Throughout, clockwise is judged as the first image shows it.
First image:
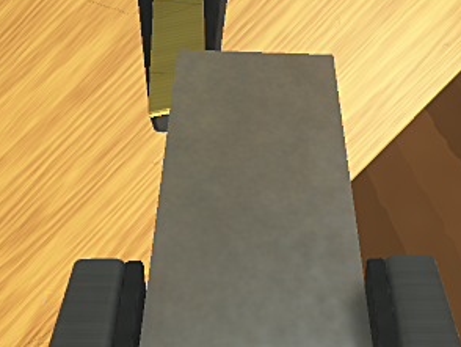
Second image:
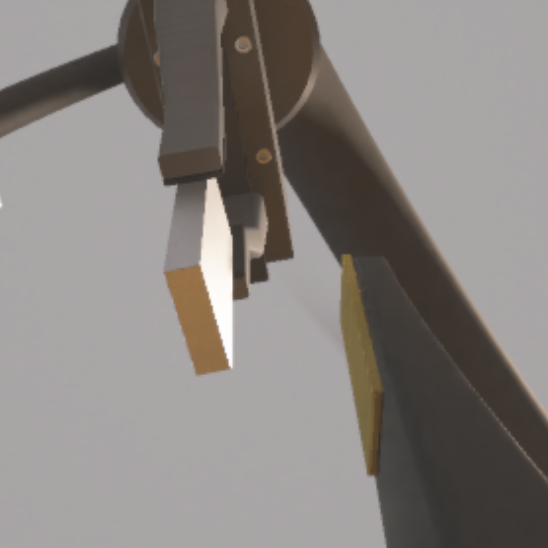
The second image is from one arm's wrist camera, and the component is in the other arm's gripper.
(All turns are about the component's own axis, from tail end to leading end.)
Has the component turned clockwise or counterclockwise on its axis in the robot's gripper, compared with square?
clockwise
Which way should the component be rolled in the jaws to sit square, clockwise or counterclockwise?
counterclockwise
